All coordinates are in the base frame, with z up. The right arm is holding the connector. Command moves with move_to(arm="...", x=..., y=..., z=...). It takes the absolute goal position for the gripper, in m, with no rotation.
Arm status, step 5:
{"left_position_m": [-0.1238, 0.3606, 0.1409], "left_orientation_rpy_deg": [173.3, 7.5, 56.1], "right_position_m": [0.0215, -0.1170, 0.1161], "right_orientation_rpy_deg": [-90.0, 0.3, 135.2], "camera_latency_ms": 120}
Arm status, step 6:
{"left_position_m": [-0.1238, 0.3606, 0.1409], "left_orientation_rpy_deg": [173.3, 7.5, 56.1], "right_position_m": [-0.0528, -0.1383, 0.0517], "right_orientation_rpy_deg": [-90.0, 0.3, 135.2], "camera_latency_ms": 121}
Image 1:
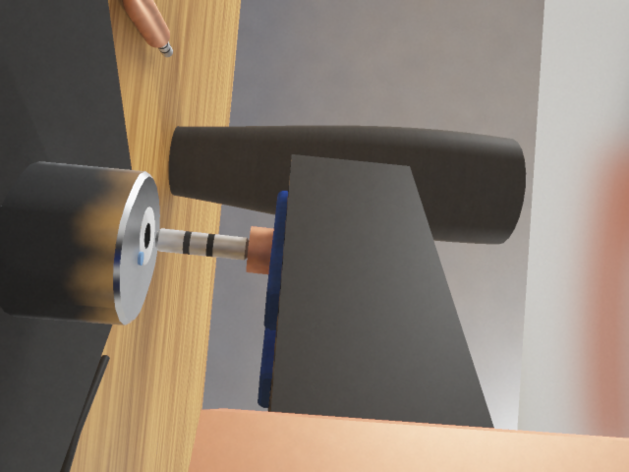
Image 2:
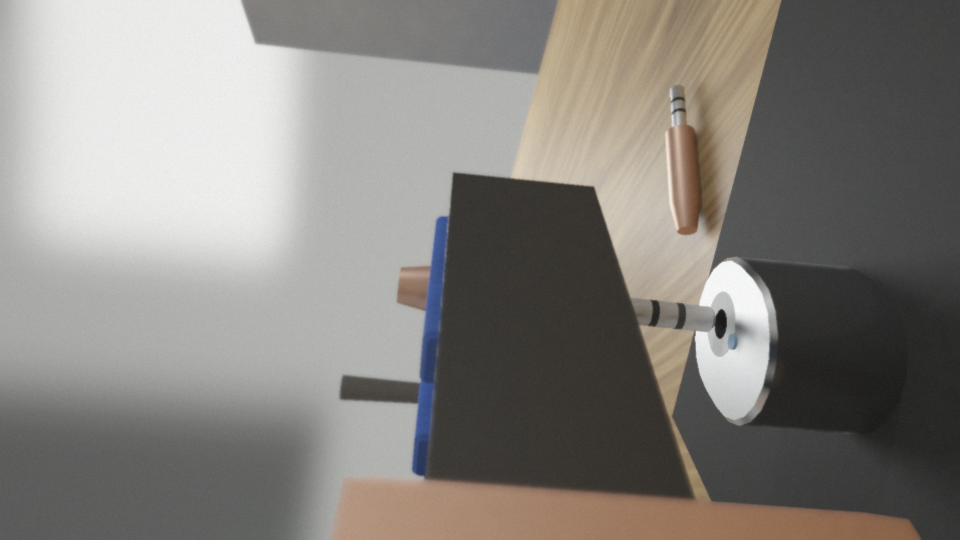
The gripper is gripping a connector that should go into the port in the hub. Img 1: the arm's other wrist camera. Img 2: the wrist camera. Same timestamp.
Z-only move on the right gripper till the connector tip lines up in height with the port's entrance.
move_to(arm="right", x=-0.0528, y=-0.1383, z=0.0503)

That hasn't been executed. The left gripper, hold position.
move_to(arm="left", x=-0.1238, y=0.3606, z=0.1409)
